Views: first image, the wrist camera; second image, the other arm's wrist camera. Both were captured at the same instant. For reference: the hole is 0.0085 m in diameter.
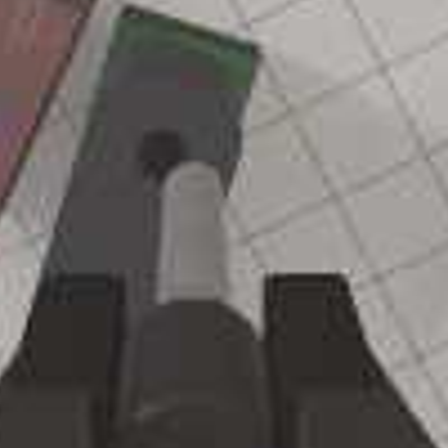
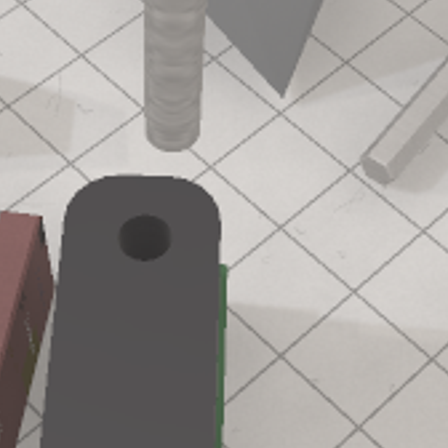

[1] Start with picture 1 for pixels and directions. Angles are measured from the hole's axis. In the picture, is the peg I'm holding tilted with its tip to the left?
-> Yes

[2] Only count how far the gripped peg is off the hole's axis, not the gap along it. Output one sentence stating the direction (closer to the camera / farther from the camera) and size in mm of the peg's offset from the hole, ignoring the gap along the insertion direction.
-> The peg is 3.4 mm closer to the camera.

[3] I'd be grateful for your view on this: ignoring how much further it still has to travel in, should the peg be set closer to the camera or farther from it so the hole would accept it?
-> farther

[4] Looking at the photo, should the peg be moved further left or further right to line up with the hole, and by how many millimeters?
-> Further left, 5.2 mm

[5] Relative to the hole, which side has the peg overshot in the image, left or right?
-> Right

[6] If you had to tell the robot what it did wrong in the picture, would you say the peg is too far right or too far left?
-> I'd say it's too far right.
